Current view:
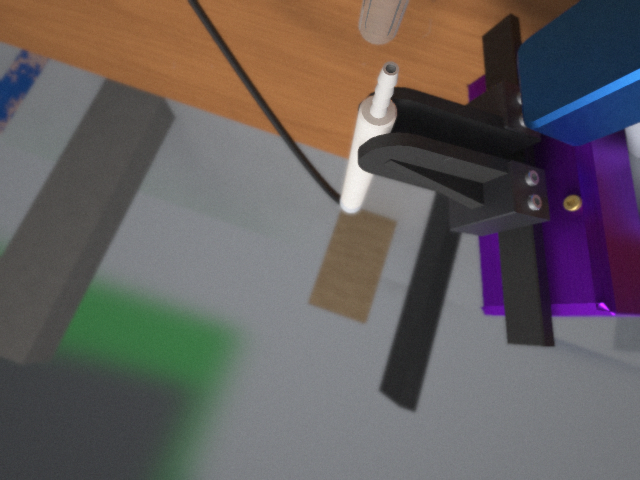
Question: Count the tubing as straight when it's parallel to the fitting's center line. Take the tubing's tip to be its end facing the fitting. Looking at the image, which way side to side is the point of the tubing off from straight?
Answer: Left
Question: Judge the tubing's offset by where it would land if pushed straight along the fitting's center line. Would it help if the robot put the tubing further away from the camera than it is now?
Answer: Yes
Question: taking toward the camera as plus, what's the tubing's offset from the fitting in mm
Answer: +2.3 mm
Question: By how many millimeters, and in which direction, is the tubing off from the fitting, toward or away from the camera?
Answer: 2.3 mm toward the camera
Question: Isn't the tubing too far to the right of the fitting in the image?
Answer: No
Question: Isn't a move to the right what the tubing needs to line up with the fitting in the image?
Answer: Yes
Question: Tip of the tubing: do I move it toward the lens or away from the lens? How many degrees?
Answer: Toward the lens, 11°
